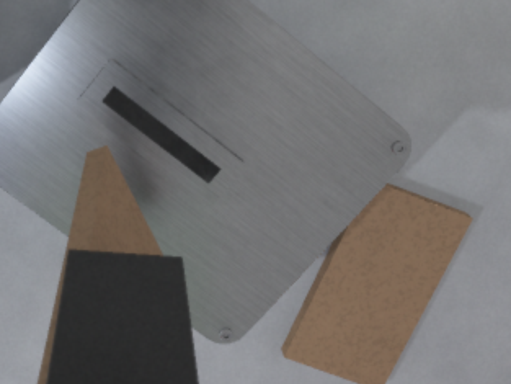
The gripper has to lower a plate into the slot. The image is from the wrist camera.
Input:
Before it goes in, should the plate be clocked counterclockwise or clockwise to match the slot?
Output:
counterclockwise
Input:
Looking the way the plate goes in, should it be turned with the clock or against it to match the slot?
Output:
Against it
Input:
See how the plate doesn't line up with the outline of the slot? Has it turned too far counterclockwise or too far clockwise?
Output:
clockwise
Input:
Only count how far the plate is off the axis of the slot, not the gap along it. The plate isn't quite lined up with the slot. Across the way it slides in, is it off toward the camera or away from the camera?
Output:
away
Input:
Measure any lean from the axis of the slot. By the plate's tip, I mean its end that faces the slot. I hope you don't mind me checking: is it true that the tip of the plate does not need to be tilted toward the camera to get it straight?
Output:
Yes
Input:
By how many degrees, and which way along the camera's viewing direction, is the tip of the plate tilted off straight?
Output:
14° toward the camera
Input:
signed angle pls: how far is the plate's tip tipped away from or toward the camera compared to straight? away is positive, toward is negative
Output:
-14°
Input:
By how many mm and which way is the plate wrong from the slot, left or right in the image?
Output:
9.5 mm left
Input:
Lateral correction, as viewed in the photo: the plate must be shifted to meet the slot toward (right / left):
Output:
Right
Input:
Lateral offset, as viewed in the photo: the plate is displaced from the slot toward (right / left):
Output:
Left
